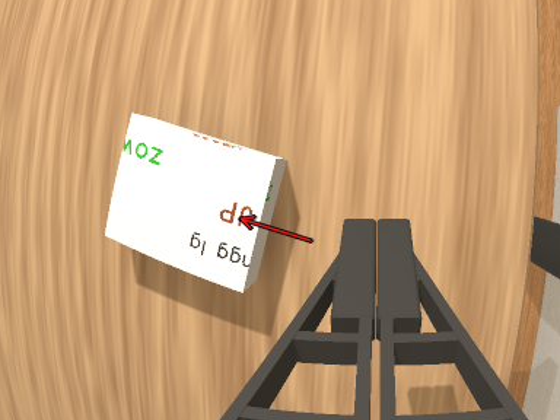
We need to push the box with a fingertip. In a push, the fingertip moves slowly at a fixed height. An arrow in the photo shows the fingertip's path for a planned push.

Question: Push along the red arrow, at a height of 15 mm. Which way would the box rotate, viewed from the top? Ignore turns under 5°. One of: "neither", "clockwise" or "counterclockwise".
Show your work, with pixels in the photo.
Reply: The push goes from (310, 240) to (241, 219).
In the photo, it goes mostly left.
The center of mass is at (191, 199). Projected to the push's height, it's at (187, 200).
The push's line passes through the center of mass.
Pushing left, through the center of mass, slides it with almost no turn.
Answer: neither
